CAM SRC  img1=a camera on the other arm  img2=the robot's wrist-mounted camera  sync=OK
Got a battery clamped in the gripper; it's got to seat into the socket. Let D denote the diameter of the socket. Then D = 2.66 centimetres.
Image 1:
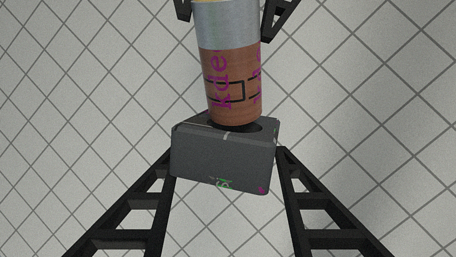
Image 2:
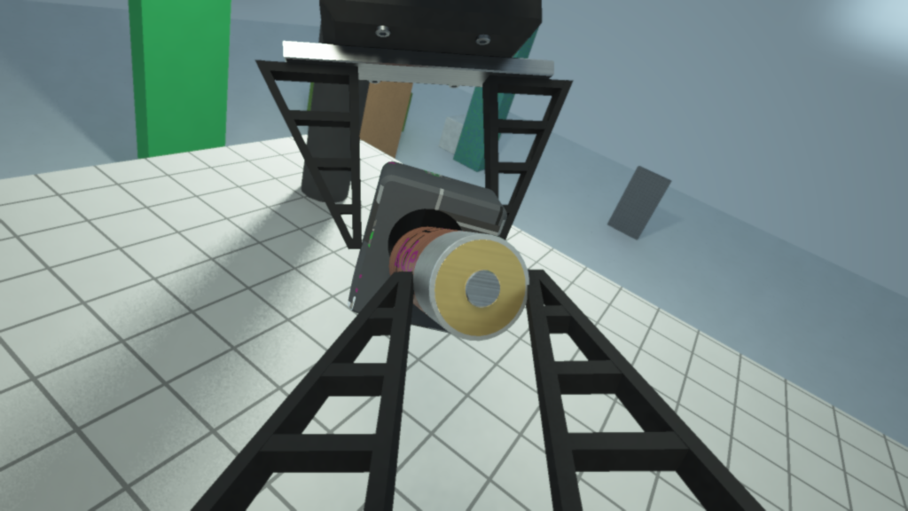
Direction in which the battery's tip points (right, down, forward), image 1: [0.10, 0.83, 0.55]
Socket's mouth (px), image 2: x=426, y=245
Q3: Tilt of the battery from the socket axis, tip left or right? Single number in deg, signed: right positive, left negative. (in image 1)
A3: 10
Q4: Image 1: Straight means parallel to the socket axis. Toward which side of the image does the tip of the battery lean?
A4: Right
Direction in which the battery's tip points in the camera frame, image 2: [-0.32, -0.09, 0.94]
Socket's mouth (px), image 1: x=234, y=124
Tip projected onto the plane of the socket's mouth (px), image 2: x=425, y=259
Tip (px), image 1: x=235, y=112
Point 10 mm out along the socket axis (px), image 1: x=237, y=103
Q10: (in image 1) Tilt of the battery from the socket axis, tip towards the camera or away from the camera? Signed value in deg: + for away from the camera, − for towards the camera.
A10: 19
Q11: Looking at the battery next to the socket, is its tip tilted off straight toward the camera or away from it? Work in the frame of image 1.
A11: Its tip is tilted off away from the camera.
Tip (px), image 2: x=426, y=265
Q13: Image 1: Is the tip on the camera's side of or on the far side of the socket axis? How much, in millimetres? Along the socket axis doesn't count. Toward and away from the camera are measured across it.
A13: Far side, 5.1 mm
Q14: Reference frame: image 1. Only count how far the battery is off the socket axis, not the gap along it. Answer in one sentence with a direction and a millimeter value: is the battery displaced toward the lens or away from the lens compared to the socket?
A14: It is displaced 5.1 mm away from the lens.
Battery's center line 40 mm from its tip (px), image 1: x=227, y=24
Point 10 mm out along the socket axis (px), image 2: x=428, y=257
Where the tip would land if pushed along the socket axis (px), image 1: x=234, y=121
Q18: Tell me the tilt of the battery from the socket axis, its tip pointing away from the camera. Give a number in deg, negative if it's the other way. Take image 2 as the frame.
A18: 16
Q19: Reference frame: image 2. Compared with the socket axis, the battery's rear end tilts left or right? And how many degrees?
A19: Right, 14 degrees
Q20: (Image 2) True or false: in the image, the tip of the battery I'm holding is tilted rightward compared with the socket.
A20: False
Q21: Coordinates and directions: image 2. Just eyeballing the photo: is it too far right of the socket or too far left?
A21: It's too far left.
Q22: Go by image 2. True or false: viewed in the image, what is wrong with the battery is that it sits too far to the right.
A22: False
